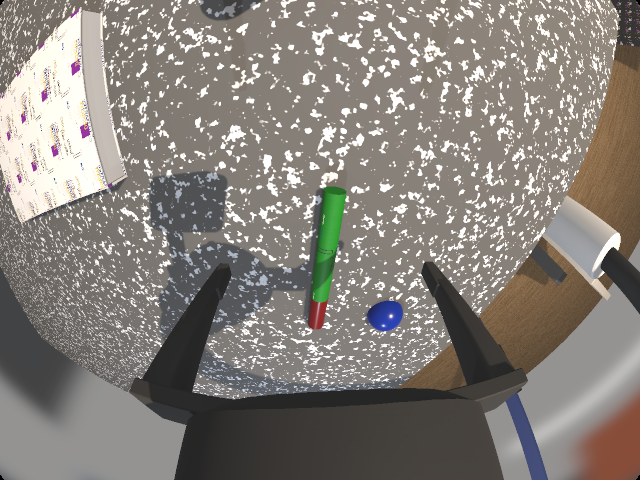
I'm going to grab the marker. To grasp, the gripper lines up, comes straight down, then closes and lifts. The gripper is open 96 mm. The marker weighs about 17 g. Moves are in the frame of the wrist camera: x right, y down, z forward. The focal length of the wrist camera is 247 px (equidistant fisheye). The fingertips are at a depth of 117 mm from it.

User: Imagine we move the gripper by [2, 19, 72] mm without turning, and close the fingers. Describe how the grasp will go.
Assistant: The fingers miss it, and close on air.

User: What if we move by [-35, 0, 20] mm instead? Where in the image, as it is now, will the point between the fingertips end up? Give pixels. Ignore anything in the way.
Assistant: [264, 265]

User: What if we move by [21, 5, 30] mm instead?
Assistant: [360, 271]

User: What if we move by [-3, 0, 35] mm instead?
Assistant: [321, 263]

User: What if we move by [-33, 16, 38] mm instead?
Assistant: [274, 287]

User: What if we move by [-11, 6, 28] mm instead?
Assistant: [307, 274]

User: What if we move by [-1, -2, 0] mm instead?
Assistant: [325, 265]

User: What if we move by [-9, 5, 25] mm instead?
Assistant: [311, 273]

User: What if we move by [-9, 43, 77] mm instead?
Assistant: [313, 310]
